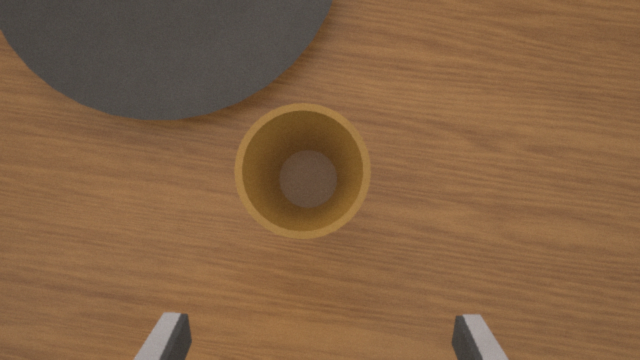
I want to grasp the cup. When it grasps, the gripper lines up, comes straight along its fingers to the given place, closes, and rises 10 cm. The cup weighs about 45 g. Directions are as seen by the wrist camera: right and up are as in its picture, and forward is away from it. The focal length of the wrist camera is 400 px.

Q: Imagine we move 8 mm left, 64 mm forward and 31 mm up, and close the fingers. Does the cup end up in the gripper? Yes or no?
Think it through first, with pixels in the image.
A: Open fingertips: [214, 222] and [395, 223]
Their height above the table: 58 mm
Way in: clear.
The fingers overlap it by 21 mm from their tips.
They meet a corner or a slope.
That's too steep for friction to hold.
Answer: No
